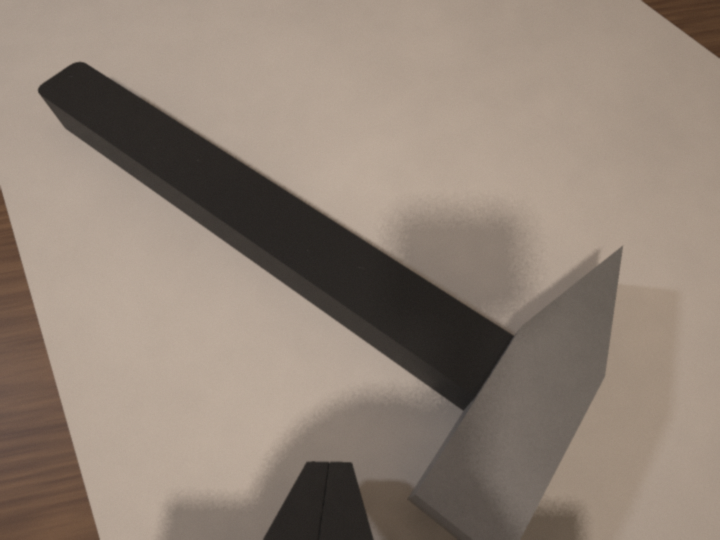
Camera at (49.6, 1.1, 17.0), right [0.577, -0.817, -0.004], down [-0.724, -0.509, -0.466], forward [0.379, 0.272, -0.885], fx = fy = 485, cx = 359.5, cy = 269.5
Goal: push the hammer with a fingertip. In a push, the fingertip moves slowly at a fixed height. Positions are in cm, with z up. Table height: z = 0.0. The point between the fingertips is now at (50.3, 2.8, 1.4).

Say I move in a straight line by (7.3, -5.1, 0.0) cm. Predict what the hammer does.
It slides, and turns counterclockwise by about 50° (seen from above).

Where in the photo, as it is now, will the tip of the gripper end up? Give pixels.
(587, 371)

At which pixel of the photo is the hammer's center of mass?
(481, 377)

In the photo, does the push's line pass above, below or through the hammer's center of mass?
Below it
